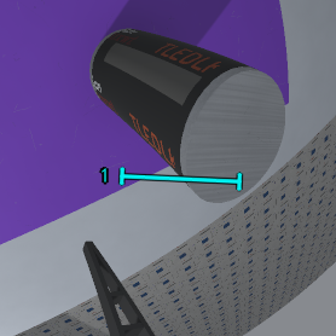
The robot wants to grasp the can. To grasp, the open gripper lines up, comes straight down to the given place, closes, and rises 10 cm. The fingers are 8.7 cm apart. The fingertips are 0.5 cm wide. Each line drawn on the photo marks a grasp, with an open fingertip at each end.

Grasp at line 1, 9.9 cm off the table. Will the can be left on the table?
Yes
